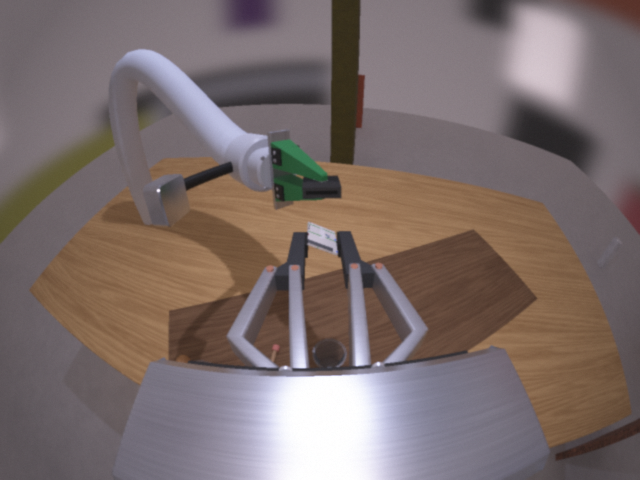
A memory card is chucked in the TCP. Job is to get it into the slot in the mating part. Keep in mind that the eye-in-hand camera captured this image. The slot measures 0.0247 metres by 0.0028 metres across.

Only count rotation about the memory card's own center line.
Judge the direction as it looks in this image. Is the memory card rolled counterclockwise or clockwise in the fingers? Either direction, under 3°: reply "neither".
Clockwise
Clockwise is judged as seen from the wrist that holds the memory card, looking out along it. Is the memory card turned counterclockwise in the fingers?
No
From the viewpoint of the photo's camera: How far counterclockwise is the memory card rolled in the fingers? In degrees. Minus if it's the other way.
-25
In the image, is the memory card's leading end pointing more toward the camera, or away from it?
Away
